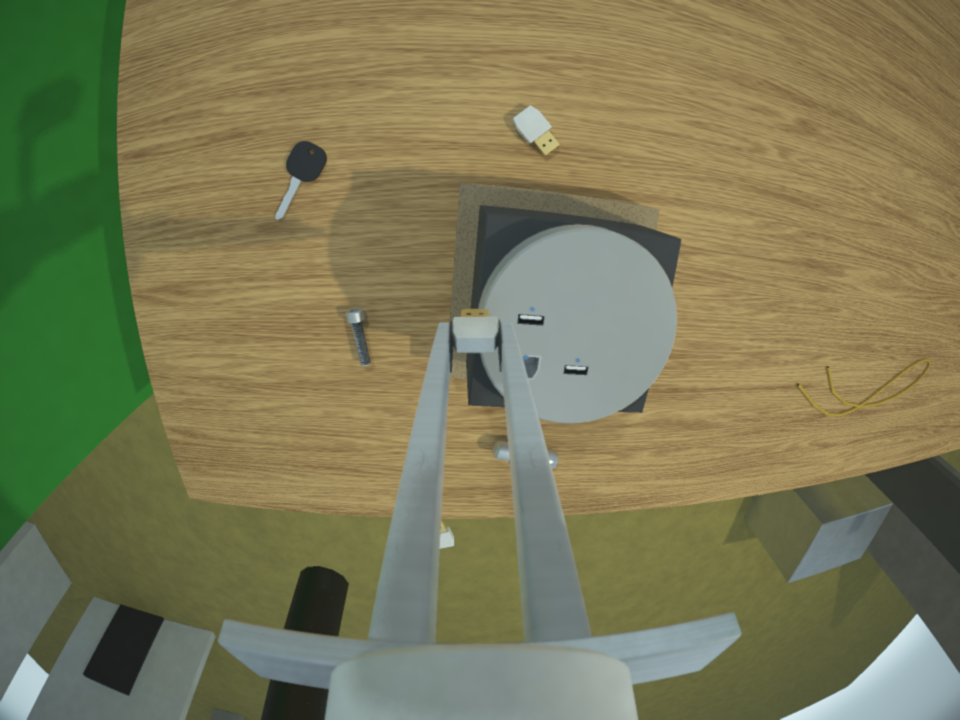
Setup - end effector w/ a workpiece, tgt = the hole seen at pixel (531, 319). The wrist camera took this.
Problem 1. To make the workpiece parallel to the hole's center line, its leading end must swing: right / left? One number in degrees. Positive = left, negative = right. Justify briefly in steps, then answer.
Leading end at [475, 313]
30 mm back along its center line: [475, 344]
If it were straight, that would be at [478, 337]
The difference has a component of 4.8 px left
At about 2.65 px/mm, that's 4.8 / 2.65 = 1.8 mm
Its rear end leans asin(1.8 / 30) = 3° that way, so its leading end points right
Answer: 3

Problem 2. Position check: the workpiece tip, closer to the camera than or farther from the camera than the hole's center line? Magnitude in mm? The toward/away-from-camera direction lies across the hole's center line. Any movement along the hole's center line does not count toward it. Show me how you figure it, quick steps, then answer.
Leading end at [475, 313], hole at [531, 319]
Gap along the axis ≈ 2.9 mm
Pushed straight in, it lands at [474, 311]
Its miss has a component of 24.9 px closer to the camera
Scale that way ≈ 2.12 px/mm
Offset = 24.9 / 2.12 = 11.7 mm
Answer: 11.7 mm closer

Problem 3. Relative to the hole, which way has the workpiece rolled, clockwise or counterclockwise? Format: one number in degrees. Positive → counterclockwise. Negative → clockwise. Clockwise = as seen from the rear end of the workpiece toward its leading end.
6

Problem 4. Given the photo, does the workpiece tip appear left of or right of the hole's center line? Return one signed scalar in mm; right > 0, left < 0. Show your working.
Leading end at [475, 313], hole at [531, 319]
Gap along the axis ≈ 2.9 mm
Pushed straight in, it lands at [474, 311]
Its miss has a component of 51.0 px left
Scale that way ≈ 2.24 px/mm
Offset = 51.0 / 2.24 = 22.8 mm
Answer: -22.8

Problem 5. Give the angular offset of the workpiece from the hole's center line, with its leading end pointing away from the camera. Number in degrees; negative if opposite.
-4
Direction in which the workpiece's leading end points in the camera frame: [-0.01, -0.48, 0.88]
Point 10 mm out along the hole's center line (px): [534, 327]
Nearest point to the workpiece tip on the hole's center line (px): [532, 321]
